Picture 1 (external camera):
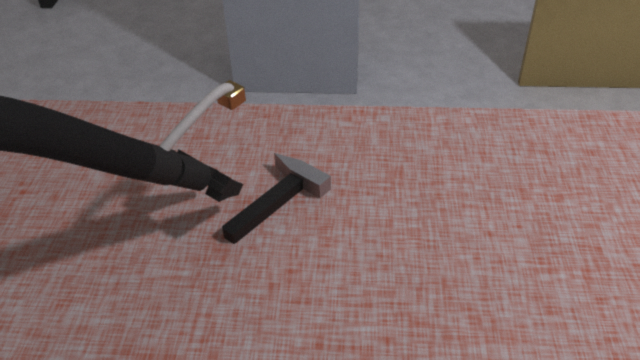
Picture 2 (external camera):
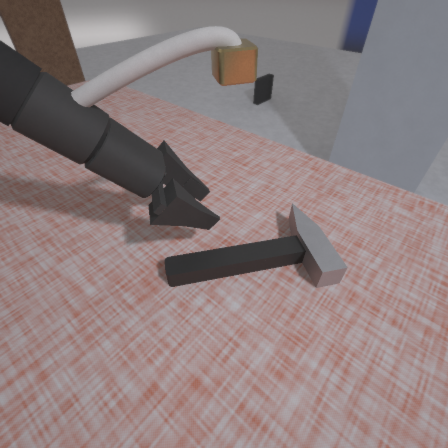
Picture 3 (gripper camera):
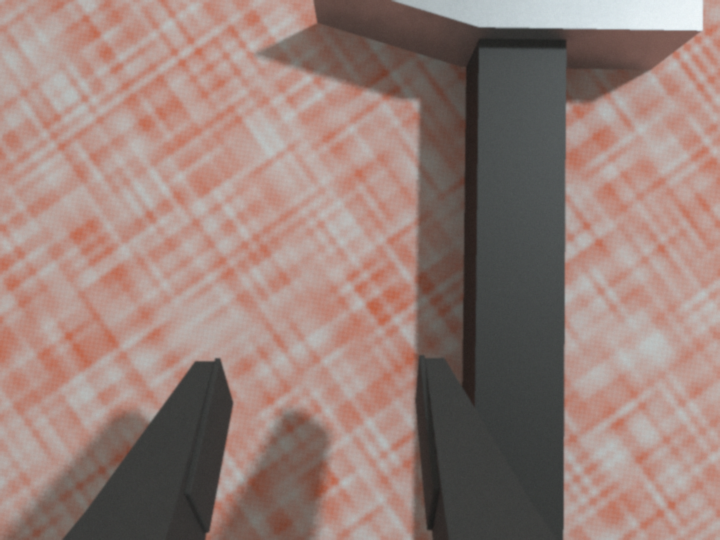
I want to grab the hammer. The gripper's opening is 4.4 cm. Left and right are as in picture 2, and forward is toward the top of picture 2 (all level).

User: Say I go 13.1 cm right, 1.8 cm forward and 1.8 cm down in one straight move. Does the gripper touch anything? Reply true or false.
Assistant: true
